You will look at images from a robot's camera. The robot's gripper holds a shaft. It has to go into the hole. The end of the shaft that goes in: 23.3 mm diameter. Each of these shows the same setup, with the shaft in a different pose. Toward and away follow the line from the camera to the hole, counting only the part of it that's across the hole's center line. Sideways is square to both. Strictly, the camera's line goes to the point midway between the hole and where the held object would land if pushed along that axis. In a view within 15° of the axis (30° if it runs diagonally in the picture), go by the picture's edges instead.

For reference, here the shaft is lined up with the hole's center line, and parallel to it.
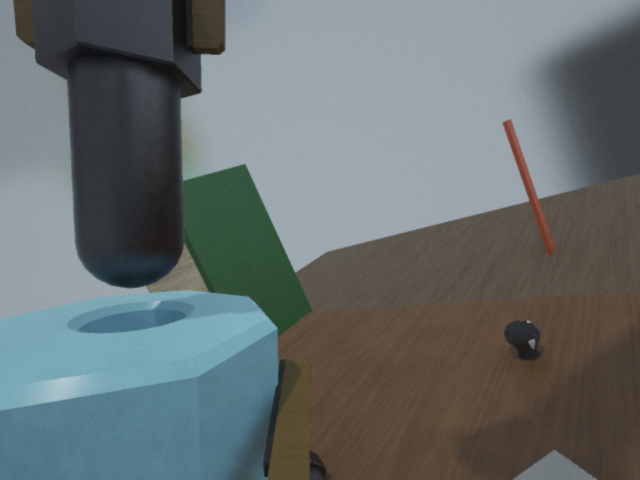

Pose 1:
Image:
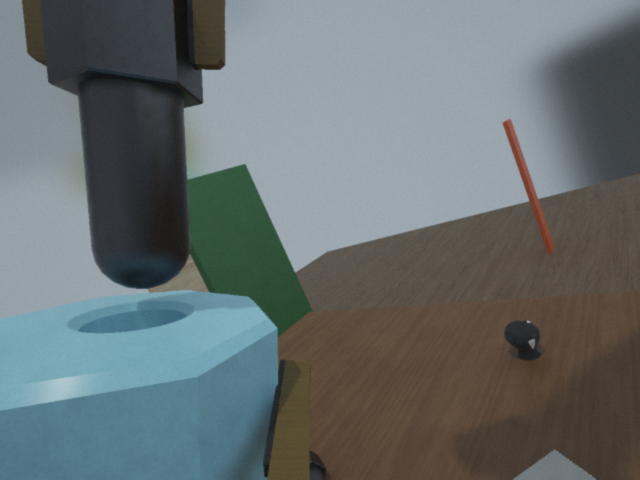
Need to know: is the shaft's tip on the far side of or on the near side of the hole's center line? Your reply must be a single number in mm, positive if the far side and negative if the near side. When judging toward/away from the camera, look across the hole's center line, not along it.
7.0

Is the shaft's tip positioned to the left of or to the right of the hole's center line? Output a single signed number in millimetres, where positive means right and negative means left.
2.7

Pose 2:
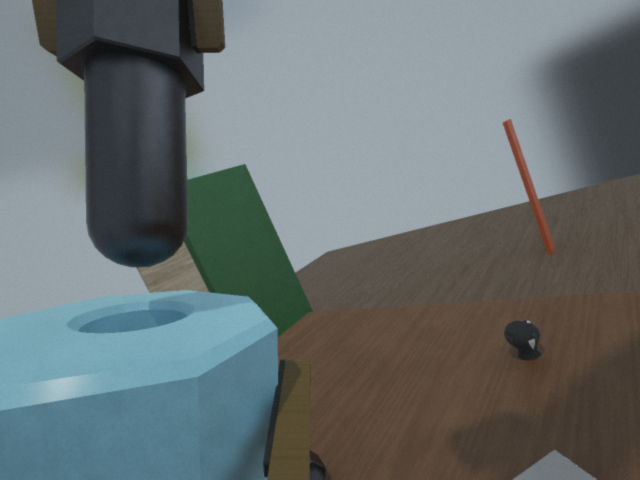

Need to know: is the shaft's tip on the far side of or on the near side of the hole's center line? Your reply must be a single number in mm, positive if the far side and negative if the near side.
3.9

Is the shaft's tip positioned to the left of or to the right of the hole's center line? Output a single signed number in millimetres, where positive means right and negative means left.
1.5

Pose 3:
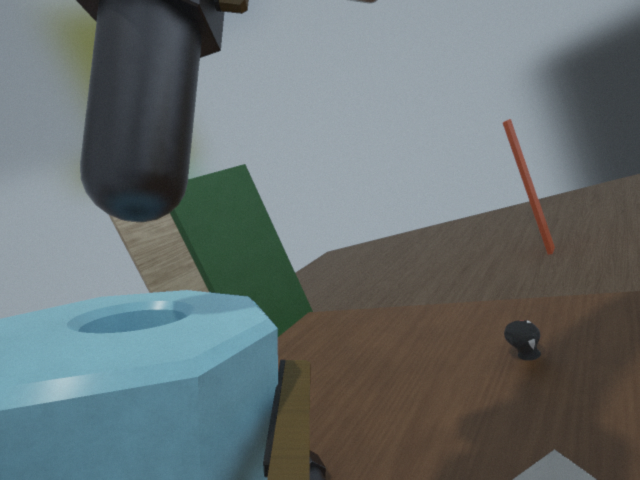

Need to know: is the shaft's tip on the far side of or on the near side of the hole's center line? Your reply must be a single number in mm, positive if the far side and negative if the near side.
0.0

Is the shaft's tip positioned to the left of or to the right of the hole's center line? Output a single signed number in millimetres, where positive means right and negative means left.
0.0

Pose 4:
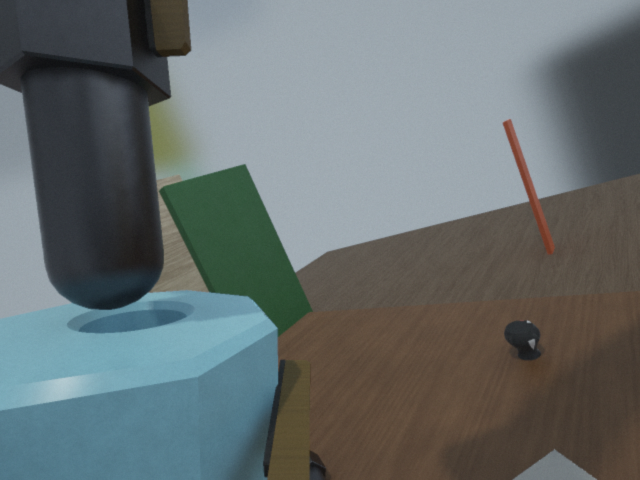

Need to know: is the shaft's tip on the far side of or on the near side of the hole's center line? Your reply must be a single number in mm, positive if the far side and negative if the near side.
-2.9

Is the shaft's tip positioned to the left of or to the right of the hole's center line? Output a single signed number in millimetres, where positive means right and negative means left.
-4.3

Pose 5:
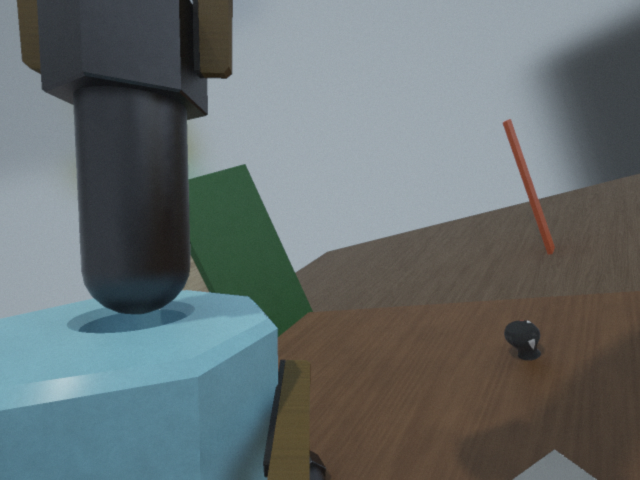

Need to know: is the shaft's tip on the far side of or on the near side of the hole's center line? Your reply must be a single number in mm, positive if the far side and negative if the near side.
-1.9

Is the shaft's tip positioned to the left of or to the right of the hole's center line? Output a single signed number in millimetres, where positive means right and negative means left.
1.1

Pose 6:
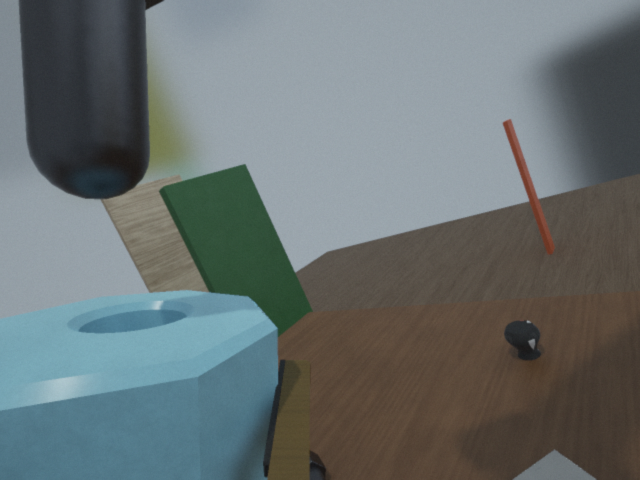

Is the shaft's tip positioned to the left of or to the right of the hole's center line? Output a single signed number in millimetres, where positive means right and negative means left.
-7.4

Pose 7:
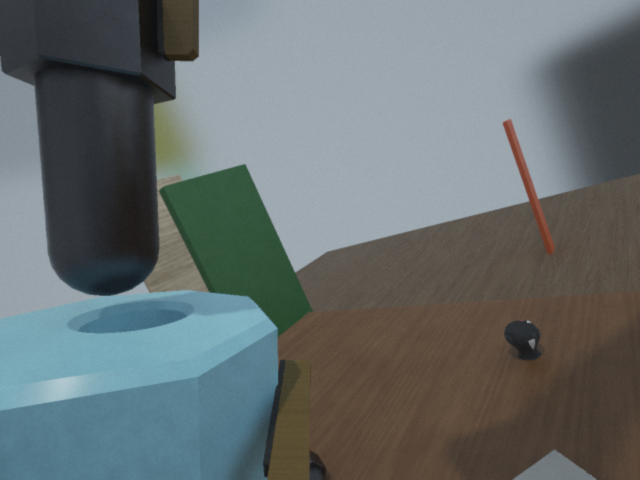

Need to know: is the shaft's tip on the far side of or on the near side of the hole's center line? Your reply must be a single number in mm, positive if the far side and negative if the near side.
4.7

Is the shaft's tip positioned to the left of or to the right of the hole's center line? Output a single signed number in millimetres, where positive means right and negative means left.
-5.3
